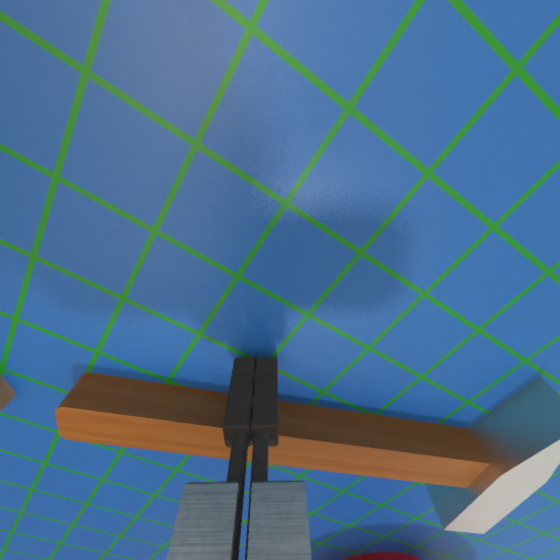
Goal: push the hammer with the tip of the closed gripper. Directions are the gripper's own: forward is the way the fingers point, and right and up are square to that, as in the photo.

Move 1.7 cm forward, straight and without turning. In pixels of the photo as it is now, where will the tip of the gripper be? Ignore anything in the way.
[258, 340]

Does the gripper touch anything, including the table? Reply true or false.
true

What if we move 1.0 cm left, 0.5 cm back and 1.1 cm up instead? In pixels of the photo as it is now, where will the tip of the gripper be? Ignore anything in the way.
[231, 356]

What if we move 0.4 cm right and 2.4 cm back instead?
[262, 413]

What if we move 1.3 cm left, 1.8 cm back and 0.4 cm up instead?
[221, 394]

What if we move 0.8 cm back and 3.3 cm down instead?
[258, 428]
